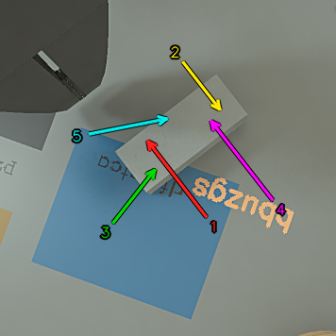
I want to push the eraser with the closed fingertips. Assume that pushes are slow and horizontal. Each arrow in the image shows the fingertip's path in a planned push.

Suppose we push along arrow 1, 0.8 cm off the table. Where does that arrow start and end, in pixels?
From [206, 216] to [148, 141]

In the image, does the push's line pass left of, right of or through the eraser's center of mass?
Left of it

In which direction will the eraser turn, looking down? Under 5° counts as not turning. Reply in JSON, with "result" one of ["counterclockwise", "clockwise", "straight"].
{"result": "clockwise"}
